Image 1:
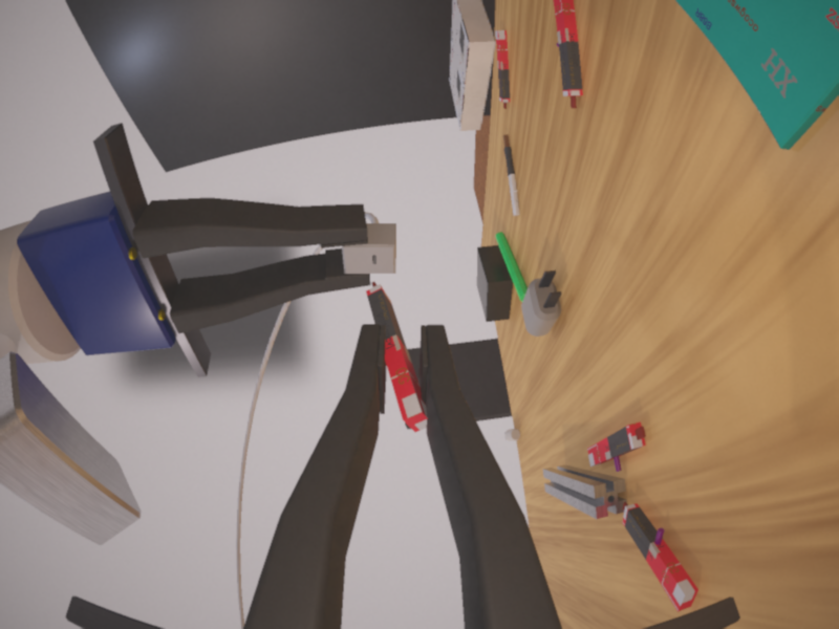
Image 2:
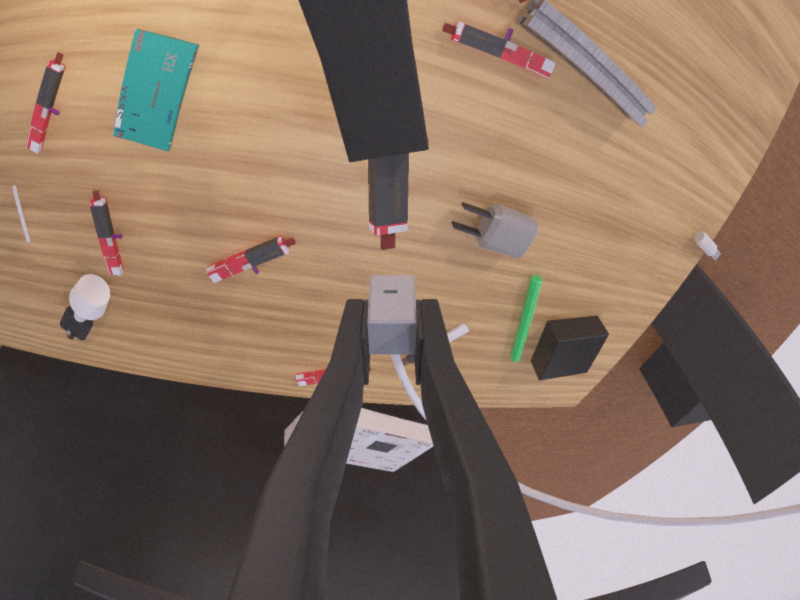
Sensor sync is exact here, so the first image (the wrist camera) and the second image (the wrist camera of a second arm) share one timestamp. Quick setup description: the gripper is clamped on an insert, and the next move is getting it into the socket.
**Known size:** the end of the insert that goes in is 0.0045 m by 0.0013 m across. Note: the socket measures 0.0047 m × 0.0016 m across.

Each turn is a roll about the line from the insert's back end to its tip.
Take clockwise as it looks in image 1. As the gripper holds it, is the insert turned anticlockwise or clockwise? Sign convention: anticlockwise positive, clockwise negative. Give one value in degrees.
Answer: 23

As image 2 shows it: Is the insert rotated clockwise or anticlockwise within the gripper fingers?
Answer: anticlockwise

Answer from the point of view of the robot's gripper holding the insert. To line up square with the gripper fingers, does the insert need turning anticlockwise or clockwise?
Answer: clockwise

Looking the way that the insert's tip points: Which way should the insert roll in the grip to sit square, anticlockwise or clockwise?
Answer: clockwise

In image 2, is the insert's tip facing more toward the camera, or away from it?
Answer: away
